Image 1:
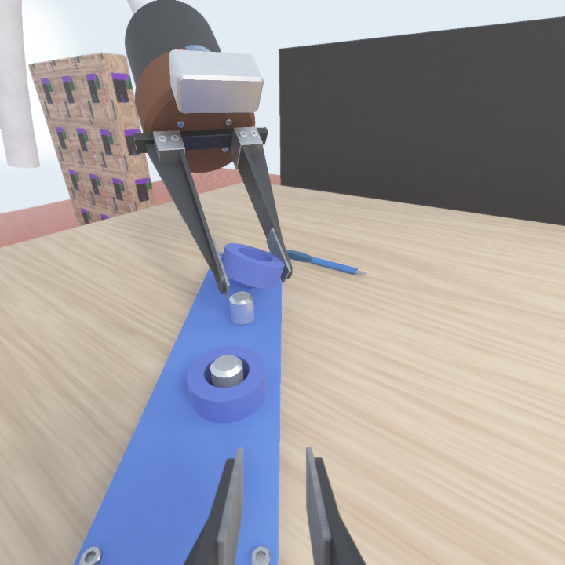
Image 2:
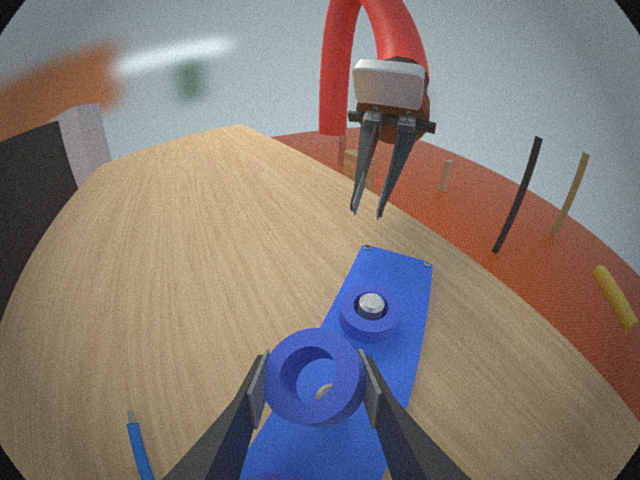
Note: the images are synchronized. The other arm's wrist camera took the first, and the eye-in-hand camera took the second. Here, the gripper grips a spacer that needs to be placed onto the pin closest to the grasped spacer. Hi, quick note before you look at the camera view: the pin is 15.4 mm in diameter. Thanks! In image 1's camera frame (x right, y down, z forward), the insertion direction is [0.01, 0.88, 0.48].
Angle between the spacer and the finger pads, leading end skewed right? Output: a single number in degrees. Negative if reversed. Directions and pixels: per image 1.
-22
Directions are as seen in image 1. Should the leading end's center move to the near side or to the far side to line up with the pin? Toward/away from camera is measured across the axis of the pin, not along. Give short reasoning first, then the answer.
Image 1: leading end at (248, 275), pin at (241, 295)
Image 2: leading end at (321, 382), pin at (332, 397)
Let g be the gap along the axis, d the offset away from image 1's camera, and s the offset to the right in image 1
s ≈ 5.8 mm
In image 1 it looks 12.2 mm out along the axis: 0.86 g + 0.51 d - 0.01 s = 12.2
In image 2 it looks 5.1 mm out along the axis: 0.25 g - 0.97 d + 0.05 s = 5.1
Solving: g = 14.9 mm, d = -1.1 mm
So: far side
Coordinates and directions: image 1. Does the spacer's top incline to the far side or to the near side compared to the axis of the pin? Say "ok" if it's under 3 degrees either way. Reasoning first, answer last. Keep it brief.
Leading end at (248, 275)
10 mm back along its center line: (253, 261)
If it were straight, that would be at (247, 261)
The difference has a component of 0.9 px to the far side
At about 0.68 px/mm, that's 0.9 / 0.68 = 1.3 mm
Its top leans asin(1.3 / 10) = 7° that way, so its leading end points to the near side
So: far side
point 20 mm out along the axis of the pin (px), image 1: (238, 268)
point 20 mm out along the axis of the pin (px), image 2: (335, 385)
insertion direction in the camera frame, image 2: [-0.01, 0.79, 0.61]
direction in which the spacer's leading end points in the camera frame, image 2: [0.36, 0.72, 0.60]
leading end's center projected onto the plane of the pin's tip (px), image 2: (320, 392)
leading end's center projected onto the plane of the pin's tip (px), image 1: (250, 296)
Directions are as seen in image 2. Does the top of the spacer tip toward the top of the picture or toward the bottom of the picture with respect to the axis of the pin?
down
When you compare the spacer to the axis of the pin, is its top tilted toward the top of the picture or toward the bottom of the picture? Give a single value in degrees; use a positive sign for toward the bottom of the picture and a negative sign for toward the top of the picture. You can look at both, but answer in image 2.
2
